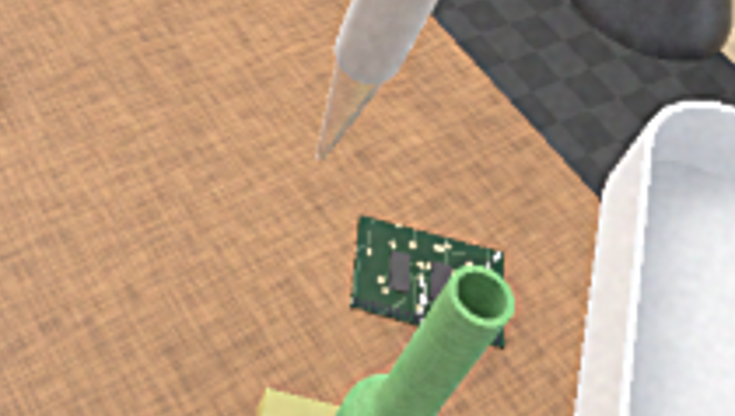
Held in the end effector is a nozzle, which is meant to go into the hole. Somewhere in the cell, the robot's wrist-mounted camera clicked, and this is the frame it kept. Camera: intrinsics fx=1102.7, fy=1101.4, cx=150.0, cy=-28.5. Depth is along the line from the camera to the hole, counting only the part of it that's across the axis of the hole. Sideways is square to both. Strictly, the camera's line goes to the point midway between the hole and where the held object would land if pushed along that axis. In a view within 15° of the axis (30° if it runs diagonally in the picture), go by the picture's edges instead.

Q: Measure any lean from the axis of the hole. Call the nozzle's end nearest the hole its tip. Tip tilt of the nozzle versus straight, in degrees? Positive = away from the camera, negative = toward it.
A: +19°
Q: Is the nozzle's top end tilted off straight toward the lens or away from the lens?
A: Toward the lens, 19 degrees.
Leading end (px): [320, 157]
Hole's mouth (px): [481, 295]
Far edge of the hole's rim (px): [490, 276]
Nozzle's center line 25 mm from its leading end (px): [338, 116]
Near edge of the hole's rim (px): [472, 314]
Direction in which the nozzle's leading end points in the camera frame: [0.00, 0.45, 0.89]
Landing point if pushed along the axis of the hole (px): [297, 211]
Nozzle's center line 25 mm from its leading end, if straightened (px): [352, 79]
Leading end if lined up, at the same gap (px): [517, 244]
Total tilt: 19 degrees
